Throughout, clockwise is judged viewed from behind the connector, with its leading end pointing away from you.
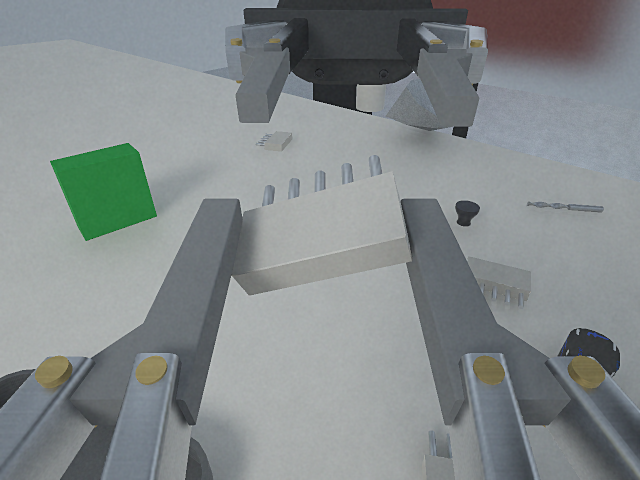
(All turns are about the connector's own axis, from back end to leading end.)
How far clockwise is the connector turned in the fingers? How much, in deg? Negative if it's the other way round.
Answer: -20
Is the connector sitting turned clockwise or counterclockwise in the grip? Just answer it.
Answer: Counterclockwise
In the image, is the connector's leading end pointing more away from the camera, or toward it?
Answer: Away
